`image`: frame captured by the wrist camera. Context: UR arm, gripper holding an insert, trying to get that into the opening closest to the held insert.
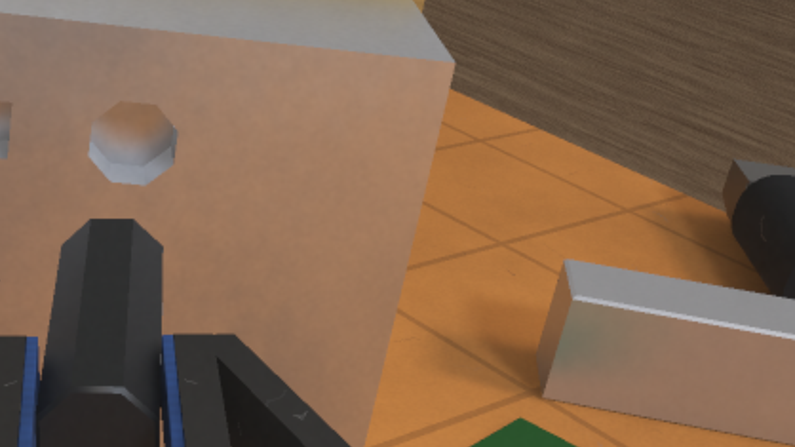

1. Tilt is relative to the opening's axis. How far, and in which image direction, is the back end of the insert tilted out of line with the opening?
3° to the left
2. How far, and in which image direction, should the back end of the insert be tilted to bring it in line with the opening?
3° to the right
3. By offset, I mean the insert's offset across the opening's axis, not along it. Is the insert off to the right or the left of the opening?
It's off to the left.
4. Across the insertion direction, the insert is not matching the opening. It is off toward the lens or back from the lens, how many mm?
Toward the lens, 3.9 mm.
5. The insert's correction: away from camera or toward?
Away from the camera.
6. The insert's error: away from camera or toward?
Toward the camera.
